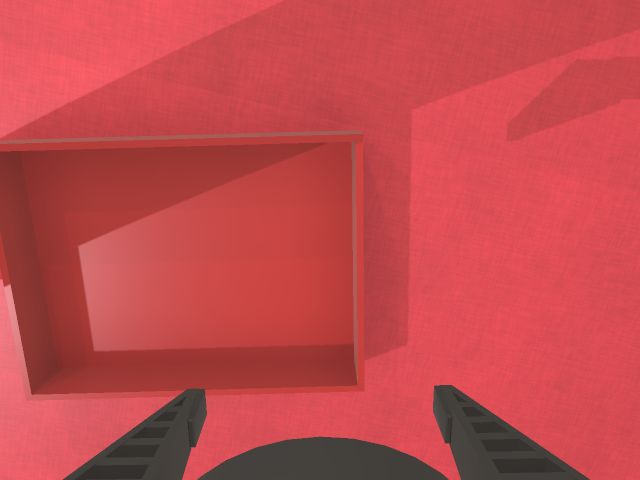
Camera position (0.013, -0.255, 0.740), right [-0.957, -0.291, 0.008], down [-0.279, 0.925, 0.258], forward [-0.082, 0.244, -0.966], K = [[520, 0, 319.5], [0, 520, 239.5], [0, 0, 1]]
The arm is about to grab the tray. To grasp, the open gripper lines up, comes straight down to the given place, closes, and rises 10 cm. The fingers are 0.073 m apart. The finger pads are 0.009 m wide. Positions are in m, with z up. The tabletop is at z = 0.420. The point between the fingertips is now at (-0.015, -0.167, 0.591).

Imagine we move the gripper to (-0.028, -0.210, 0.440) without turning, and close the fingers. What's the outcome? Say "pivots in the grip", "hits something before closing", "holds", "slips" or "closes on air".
holds

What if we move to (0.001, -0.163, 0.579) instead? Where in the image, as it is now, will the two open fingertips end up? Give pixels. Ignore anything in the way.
(165, 380) and (378, 377)

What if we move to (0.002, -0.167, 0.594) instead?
(151, 392) and (384, 389)

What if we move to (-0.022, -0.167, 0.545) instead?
(245, 342) and (424, 339)

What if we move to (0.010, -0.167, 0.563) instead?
(156, 342) and (354, 339)

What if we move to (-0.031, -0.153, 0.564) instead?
(253, 402) and (444, 400)

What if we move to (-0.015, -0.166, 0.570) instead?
(217, 372) and (419, 369)
